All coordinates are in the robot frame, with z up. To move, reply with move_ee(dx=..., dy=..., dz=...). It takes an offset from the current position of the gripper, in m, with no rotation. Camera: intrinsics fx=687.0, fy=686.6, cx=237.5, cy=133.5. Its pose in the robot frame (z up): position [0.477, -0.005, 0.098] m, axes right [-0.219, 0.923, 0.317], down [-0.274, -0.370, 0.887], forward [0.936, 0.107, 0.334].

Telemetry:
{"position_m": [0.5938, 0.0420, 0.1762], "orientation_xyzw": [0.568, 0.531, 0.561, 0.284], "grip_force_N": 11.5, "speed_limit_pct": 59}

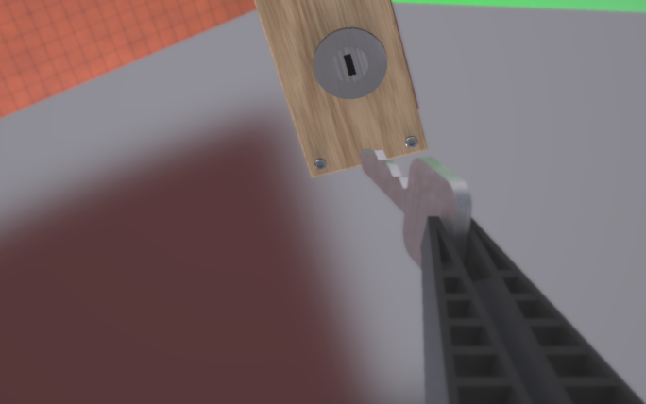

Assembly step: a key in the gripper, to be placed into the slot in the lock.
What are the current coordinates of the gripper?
[0.5938, 0.0420, 0.1762]
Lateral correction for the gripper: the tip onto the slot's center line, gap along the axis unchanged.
move_ee(dx=0.0009, dy=-0.0023, dz=-0.0002)
